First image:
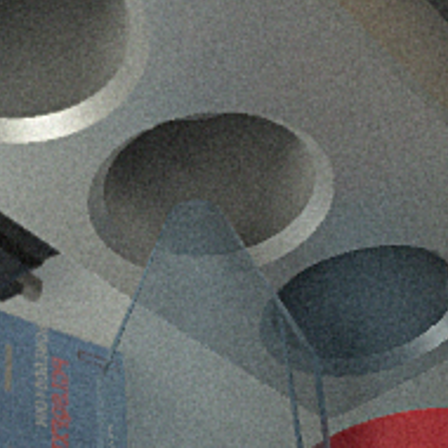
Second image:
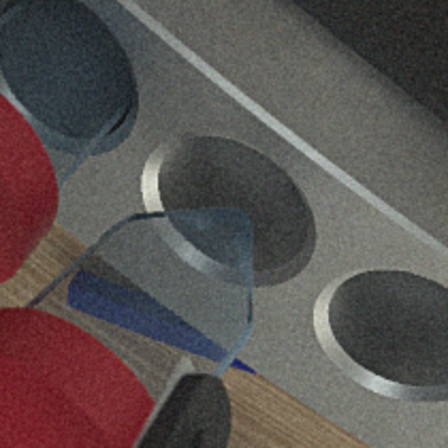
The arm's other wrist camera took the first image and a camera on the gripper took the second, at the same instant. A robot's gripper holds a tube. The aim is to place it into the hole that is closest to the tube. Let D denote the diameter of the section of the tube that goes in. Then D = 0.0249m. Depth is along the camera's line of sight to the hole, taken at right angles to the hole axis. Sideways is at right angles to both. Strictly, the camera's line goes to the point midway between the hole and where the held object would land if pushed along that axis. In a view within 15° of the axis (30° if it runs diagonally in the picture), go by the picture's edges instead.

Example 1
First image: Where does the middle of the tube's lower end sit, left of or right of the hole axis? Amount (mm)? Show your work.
Leading end at [194, 213], hole at [211, 200]
Gap along the axis ≈ 2.4 mm
Pushed straight in, it lands at [193, 198]
Its miss has a component of 18.4 px left
Scale that way ≈ 8.13 px/mm
Offset = 18.4 / 8.13 = 2.3 mm
Answer: Left, 2.3 mm

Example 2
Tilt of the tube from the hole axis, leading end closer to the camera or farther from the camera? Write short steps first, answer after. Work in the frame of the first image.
If it were straight, the tube would be seen about 48° from end-on
It's seen about 58° from end-on
Its tail end leans 58 - 48 = 10° farther from the camera, so its leading end points closer to the camera
Answer: Closer
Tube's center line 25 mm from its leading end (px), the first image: [210, 399]
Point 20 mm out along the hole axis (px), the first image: [227, 328]
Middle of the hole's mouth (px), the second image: [226, 213]
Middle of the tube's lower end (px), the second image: [235, 223]
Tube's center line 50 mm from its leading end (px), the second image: [79, 396]
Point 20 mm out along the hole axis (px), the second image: [179, 290]
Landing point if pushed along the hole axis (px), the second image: [240, 215]

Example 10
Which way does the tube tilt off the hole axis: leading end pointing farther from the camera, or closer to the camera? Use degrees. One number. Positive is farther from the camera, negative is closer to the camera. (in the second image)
7

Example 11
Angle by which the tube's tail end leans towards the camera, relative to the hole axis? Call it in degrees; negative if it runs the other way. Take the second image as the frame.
7

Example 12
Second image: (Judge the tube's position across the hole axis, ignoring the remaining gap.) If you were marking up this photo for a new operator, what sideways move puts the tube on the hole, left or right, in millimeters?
Left, 2.0 mm

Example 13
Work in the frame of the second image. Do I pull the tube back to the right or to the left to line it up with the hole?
left
